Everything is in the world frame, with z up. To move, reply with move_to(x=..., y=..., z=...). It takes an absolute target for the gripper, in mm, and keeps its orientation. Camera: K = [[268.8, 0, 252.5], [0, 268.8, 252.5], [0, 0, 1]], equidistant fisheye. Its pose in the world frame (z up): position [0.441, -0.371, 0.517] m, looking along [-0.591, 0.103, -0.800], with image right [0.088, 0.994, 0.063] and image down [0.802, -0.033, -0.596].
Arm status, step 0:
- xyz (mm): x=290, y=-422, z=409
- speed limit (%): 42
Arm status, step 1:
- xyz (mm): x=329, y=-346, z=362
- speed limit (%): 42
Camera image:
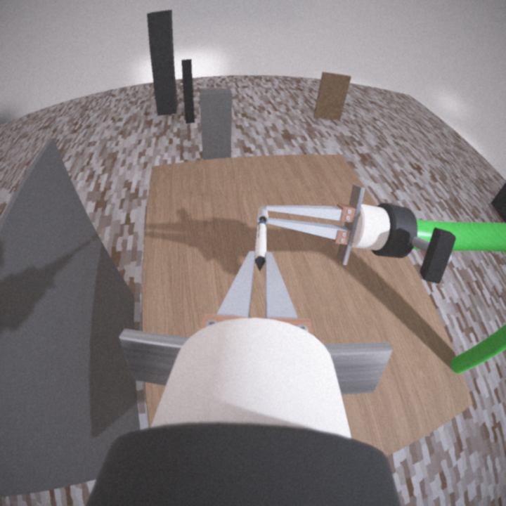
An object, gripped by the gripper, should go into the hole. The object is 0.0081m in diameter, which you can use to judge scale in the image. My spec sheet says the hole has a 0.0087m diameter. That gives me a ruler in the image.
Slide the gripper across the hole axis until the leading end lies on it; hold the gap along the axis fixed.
move_to(x=329, y=-345, z=363)
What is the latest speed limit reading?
42%
